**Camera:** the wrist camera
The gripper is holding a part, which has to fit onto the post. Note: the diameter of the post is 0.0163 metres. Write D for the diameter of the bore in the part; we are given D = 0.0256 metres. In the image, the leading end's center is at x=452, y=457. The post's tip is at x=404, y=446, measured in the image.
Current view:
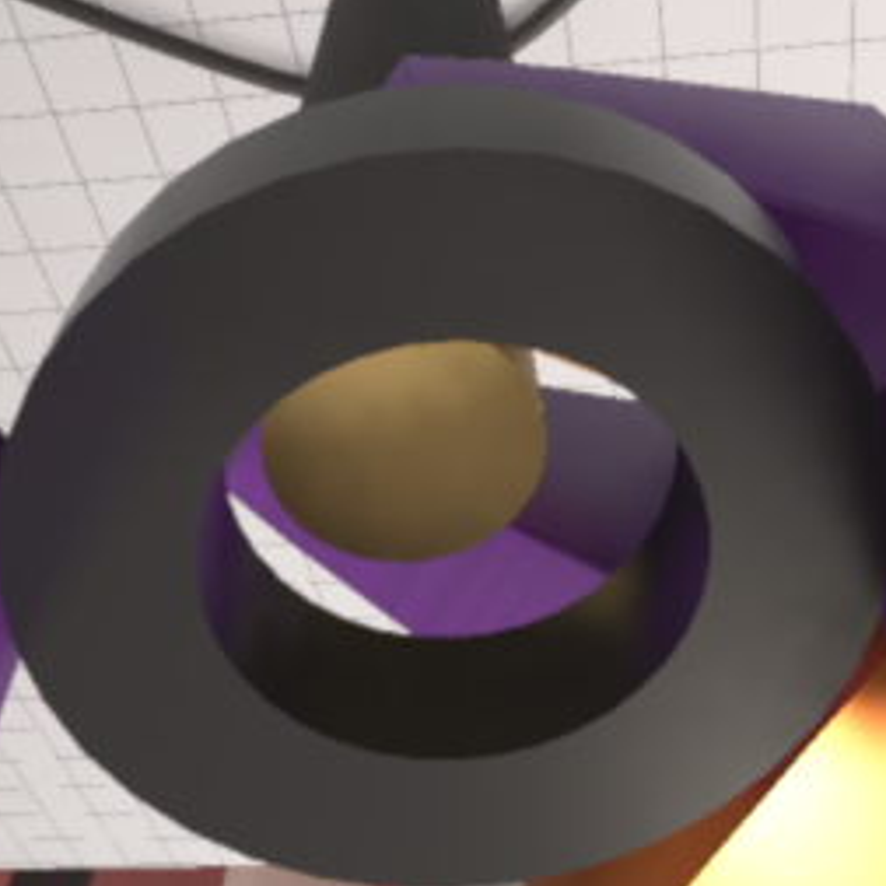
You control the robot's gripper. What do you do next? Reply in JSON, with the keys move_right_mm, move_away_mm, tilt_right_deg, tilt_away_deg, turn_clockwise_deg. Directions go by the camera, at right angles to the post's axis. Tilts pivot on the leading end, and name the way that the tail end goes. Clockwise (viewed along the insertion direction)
{"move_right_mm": -2.7, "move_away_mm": -0.2, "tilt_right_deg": 0, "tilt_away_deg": 0, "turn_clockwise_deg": 0}

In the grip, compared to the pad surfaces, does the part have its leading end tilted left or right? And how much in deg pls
0°
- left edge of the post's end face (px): x=260, y=449
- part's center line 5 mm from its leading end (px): x=454, y=514
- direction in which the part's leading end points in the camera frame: [-0.06, -0.36, 0.93]
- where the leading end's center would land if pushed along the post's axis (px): x=452, y=448
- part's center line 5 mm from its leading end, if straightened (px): x=454, y=514
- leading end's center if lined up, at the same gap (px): x=403, y=455
